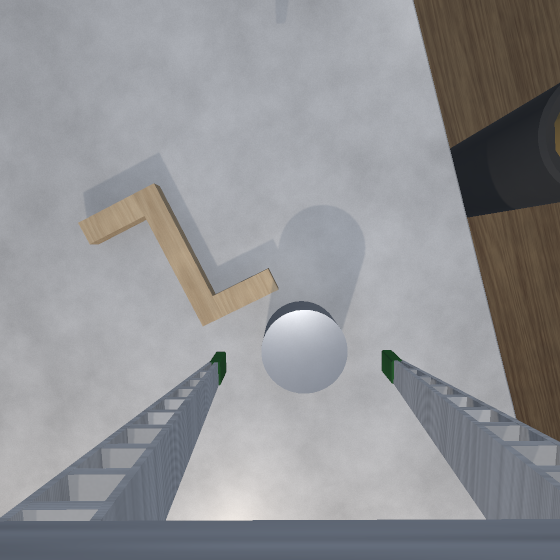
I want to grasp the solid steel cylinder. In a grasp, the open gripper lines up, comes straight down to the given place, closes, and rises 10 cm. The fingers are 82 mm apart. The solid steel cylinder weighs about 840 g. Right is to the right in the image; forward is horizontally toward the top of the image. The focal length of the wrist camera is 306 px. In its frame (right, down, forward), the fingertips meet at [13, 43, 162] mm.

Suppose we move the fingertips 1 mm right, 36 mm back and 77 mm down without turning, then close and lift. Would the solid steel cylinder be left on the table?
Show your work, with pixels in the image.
Open fingertips: [246, 370] and [350, 369]
Their height above the table: 14 mm
Way in: clear.
The fingers overlap it by 22 mm from their tips.
They meet a corner or a slope.
That's too steep for friction to hold.
Answer: Yes.

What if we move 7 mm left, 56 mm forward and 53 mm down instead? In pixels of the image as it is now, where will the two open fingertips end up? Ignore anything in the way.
[229, 254] and [349, 252]

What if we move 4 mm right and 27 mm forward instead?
[233, 312] and [391, 310]

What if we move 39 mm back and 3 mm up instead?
[226, 434] and [380, 433]

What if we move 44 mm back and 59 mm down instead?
[242, 390] and [353, 389]

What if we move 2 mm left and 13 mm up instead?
[217, 371] and [385, 370]

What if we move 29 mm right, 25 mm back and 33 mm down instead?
[281, 380] and [409, 379]

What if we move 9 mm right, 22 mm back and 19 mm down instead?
[248, 385] and [385, 383]

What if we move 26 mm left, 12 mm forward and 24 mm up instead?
[157, 354] and [340, 353]
